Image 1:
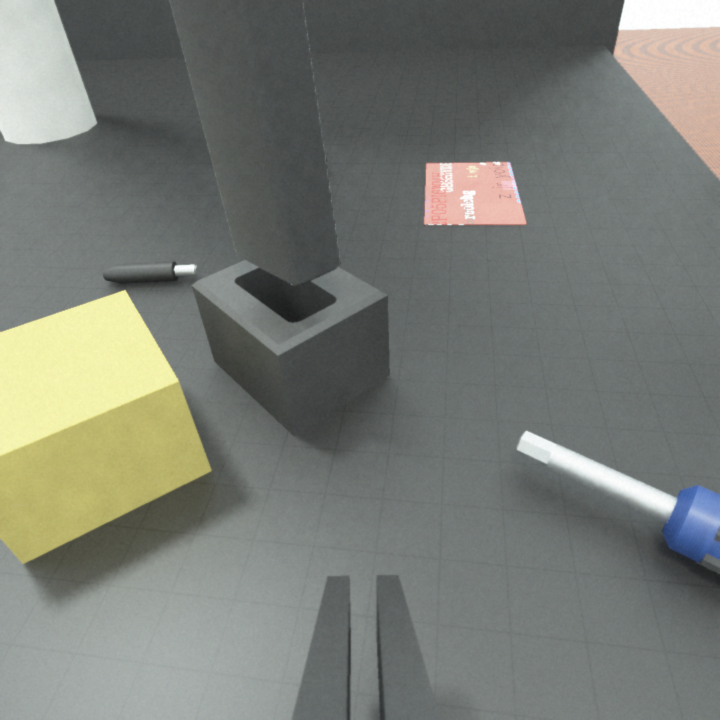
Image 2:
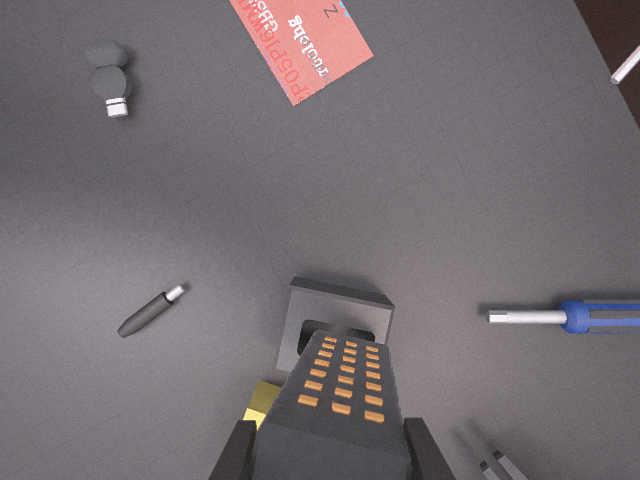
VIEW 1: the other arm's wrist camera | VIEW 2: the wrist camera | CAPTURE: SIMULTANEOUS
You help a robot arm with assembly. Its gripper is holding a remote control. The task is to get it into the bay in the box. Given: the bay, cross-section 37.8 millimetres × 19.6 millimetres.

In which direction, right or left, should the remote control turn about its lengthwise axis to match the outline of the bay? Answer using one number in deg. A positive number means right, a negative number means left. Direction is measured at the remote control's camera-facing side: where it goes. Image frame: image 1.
0

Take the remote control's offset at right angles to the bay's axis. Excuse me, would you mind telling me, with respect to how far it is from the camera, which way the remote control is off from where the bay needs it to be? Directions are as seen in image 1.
Too near the camera

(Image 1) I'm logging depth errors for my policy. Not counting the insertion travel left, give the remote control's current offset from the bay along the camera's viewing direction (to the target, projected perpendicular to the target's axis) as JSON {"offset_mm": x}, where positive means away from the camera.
{"offset_mm": -5.2}

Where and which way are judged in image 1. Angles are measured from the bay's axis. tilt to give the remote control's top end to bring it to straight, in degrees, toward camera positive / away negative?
+6°

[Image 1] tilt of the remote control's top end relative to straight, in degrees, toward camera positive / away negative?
-6°

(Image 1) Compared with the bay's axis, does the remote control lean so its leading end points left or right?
Right

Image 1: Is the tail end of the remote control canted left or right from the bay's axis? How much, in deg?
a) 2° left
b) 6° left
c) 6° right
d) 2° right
a

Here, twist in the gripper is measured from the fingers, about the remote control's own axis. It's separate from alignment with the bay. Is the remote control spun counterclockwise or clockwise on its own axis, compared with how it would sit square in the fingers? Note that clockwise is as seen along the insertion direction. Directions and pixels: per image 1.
Clockwise
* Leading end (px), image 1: (287, 262)
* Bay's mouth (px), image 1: (283, 289)
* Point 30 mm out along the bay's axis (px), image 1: (269, 207)
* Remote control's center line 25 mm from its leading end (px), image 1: (271, 184)
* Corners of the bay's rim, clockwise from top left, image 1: (230, 280), (276, 259), (340, 300), (292, 325)
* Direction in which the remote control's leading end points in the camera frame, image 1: [0.11, 0.81, 0.58]
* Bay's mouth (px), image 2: (336, 344)
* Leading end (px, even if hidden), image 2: (348, 355)
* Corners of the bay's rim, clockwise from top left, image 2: (303, 318), (376, 332), (368, 370), (295, 355)
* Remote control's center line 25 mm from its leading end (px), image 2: (345, 371)
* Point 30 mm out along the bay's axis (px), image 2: (337, 363)
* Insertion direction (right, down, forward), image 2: [0.00, -0.06, 1.00]
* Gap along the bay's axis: 13.3 mm
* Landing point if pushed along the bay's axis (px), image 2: (347, 347)
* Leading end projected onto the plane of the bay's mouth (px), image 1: (292, 296)

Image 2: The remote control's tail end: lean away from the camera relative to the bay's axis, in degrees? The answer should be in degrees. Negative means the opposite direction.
-3

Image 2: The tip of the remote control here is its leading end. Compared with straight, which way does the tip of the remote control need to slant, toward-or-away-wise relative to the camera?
Toward the camera
